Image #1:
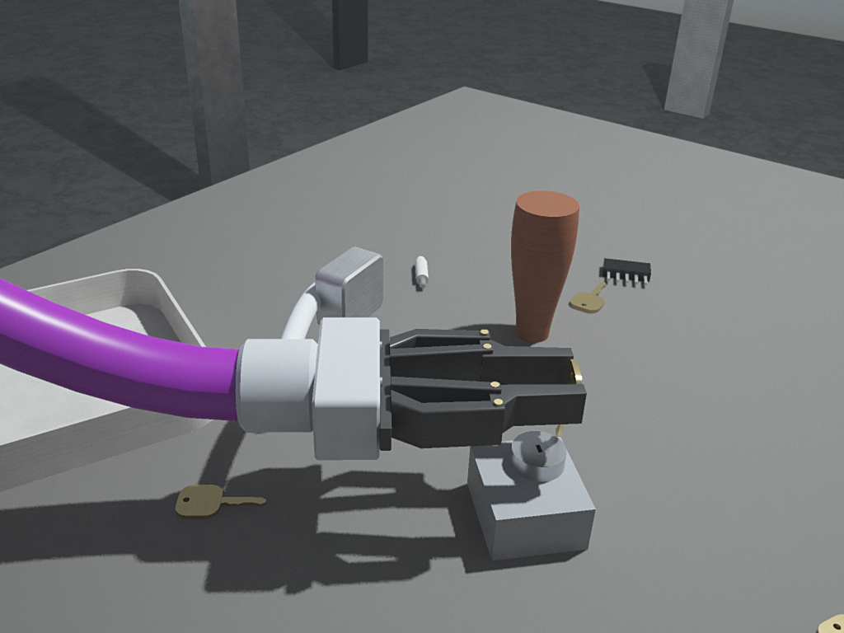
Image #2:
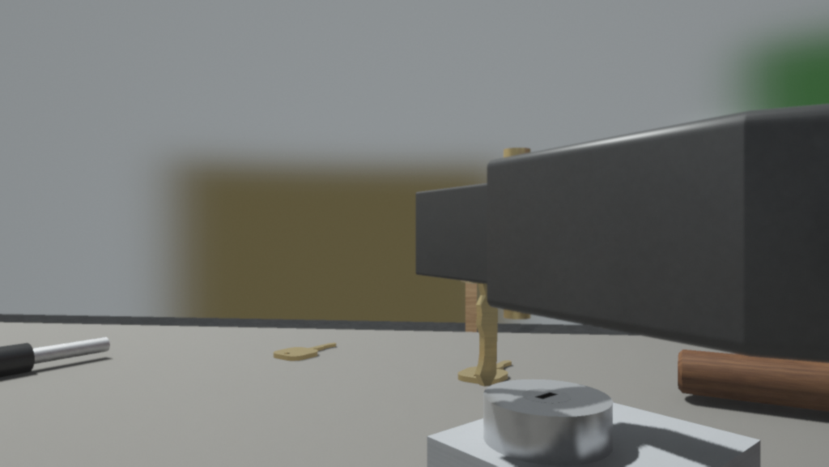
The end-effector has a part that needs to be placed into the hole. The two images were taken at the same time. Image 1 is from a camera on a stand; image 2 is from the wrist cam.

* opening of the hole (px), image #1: (539, 448)
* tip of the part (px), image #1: (557, 435)
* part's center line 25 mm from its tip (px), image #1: (566, 404)
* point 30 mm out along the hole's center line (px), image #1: (544, 407)
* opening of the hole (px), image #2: (546, 395)
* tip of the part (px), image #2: (484, 385)
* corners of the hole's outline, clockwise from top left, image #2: (534, 397), (549, 392), (558, 394), (542, 399)
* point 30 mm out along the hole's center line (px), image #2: (546, 277)
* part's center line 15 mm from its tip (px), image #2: (486, 327)
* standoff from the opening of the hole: 1 mm
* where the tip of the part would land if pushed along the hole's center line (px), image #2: (484, 390)
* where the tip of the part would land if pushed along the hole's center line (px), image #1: (557, 437)

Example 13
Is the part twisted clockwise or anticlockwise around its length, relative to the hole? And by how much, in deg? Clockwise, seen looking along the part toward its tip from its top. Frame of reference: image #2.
8° clockwise

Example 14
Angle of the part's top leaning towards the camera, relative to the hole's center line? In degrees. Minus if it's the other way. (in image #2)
-7

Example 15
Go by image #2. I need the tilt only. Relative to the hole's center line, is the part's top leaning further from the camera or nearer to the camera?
further

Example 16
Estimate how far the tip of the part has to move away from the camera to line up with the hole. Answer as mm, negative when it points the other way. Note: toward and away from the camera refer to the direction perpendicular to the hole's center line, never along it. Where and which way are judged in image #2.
-2

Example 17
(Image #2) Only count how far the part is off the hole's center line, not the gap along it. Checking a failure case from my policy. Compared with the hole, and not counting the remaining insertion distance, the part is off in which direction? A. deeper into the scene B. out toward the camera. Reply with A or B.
A

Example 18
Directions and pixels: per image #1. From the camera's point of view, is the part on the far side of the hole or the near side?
The far side

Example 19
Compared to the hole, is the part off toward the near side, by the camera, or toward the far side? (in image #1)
Toward the far side, 13 mm.

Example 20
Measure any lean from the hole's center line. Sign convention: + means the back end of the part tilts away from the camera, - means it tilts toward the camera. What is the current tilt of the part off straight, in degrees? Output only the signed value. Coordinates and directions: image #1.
-4
